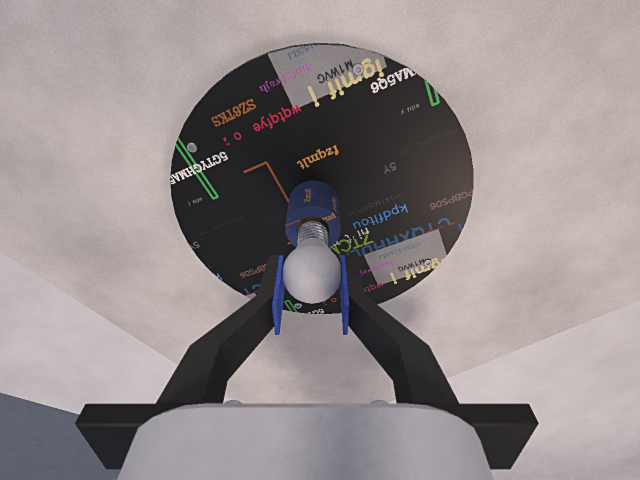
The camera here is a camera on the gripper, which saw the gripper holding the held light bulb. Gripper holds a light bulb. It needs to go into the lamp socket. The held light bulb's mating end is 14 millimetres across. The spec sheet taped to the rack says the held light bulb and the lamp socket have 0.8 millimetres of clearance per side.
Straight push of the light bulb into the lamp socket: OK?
Yes. It's lined up and straight, so slide it straight in.
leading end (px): (312, 232)
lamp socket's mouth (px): (312, 230)
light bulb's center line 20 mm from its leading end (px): (312, 259)
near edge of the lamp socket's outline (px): (313, 216)
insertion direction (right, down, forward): [0.00, -0.57, 0.82]
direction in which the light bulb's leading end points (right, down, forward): [-0.01, -0.58, 0.82]
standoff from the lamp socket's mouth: 2.1 mm
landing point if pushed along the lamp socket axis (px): (312, 230)
